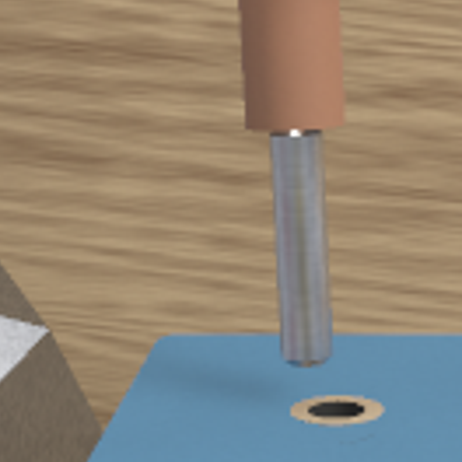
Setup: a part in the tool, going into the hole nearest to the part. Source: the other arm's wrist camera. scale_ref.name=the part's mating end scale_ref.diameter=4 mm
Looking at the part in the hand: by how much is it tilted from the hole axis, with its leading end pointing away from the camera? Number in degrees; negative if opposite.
-3

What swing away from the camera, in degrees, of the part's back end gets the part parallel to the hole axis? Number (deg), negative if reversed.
-3

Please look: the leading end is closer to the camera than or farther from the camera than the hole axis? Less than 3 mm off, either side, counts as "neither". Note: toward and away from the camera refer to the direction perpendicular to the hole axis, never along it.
neither

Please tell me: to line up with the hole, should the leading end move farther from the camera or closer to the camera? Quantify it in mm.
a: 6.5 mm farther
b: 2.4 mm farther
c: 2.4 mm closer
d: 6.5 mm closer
c

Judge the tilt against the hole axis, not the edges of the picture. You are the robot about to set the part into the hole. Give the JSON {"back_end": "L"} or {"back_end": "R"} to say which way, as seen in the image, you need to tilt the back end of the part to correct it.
{"back_end": "R"}

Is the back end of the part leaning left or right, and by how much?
Left, 2°

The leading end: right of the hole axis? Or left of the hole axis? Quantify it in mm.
2.1 mm left
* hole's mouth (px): (336, 410)
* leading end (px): (307, 362)
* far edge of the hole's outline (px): (336, 401)
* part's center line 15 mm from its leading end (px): (297, 166)
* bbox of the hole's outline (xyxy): [307, 401, 365, 419]
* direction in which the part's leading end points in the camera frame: [0.04, 0.98, 0.17]
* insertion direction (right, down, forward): [0.00, 0.98, 0.22]
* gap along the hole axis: 3.1 mm
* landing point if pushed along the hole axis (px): (308, 401)
